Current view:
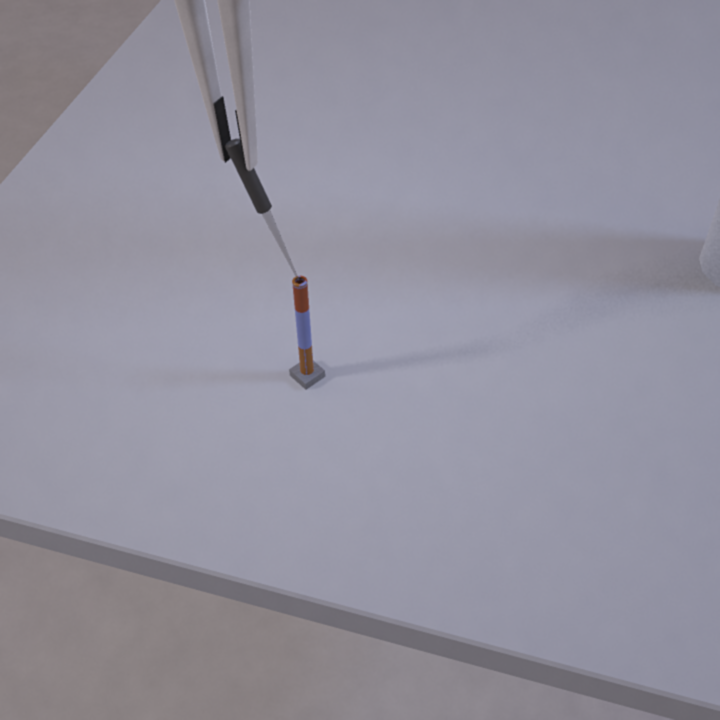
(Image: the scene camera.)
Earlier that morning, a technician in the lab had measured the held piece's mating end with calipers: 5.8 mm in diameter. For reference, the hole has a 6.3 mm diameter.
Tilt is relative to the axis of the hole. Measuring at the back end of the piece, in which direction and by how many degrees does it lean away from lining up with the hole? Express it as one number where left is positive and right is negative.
+19°

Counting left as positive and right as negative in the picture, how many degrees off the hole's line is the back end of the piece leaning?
19°

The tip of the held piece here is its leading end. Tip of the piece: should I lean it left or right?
Left.

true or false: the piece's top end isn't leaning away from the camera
false
